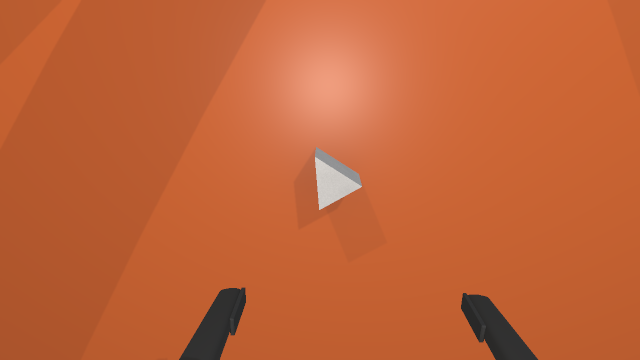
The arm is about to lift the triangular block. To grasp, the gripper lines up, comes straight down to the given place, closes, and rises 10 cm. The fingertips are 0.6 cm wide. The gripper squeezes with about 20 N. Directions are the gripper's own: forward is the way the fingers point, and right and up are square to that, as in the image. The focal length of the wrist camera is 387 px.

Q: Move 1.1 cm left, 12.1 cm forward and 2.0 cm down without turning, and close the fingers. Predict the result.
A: The fingers miss it, and close on air.

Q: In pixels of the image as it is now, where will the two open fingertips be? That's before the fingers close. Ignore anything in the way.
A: (268, 212) and (379, 215)
